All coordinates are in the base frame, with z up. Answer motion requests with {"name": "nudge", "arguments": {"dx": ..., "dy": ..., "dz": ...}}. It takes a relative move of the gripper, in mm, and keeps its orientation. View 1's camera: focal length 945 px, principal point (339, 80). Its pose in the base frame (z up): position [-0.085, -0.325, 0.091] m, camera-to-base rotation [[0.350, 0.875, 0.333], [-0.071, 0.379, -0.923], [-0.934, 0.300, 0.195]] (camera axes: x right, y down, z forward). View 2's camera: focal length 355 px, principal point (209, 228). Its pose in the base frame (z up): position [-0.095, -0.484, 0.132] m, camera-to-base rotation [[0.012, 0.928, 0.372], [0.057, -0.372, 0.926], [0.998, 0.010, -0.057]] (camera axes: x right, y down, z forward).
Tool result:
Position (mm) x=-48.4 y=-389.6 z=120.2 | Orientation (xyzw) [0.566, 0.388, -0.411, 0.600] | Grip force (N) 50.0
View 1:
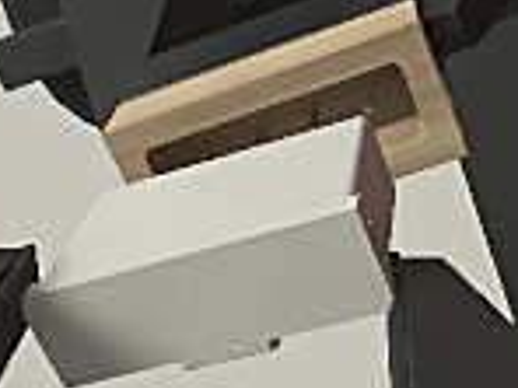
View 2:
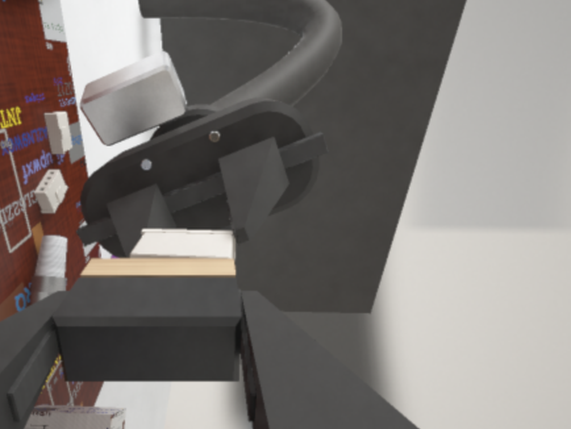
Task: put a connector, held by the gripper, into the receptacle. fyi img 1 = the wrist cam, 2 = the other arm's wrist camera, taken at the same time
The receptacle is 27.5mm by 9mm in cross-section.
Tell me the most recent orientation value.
[0.566, 0.388, -0.411, 0.600]
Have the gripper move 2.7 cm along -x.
{"name": "nudge", "arguments": {"dx": -27.0, "dy": 0.0, "dz": 0.0}}
